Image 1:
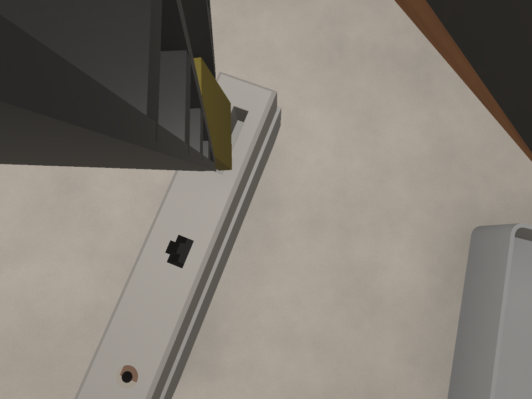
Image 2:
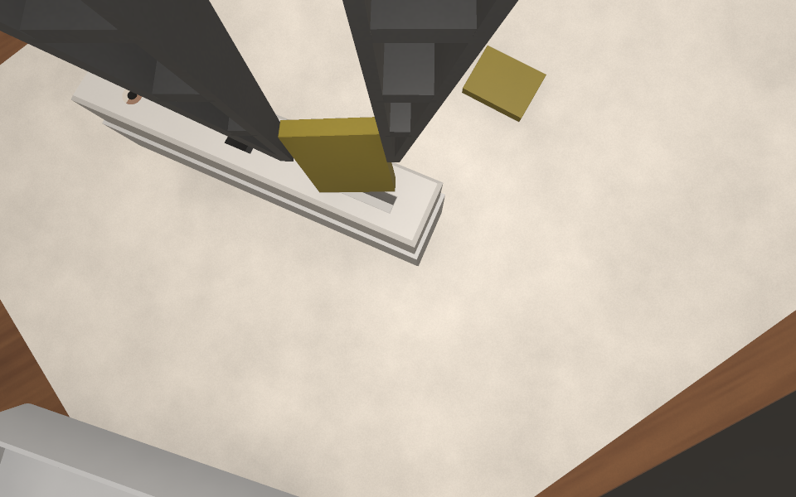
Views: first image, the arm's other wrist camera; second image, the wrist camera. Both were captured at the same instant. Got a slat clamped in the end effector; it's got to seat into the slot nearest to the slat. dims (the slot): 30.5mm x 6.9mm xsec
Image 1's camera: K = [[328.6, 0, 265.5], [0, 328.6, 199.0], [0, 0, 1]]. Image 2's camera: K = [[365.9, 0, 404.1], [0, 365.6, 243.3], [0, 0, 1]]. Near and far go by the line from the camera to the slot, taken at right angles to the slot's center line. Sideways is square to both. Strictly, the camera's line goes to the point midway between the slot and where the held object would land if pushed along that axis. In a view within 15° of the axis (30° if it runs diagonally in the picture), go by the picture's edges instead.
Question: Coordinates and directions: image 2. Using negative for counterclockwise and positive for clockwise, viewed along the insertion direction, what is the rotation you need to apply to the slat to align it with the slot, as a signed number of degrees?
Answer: +23°
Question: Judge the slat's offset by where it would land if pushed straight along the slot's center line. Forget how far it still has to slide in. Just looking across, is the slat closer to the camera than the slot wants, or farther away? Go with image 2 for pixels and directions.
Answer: farther away
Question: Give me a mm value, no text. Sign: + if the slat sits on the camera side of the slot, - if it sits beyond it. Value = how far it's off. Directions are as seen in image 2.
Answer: -1
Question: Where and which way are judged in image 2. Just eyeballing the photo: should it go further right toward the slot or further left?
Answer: It should go further left.
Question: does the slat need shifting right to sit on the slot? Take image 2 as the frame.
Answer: no
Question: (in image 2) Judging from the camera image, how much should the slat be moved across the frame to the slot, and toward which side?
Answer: 1 mm toward the left
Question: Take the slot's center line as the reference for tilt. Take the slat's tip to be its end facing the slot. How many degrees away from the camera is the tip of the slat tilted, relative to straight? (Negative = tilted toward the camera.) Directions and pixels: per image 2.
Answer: -8°
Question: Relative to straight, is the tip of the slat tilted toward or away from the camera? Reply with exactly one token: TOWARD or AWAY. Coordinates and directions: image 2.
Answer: TOWARD
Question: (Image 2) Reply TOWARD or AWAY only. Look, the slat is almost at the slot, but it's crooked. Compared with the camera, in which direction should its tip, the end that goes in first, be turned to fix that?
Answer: AWAY
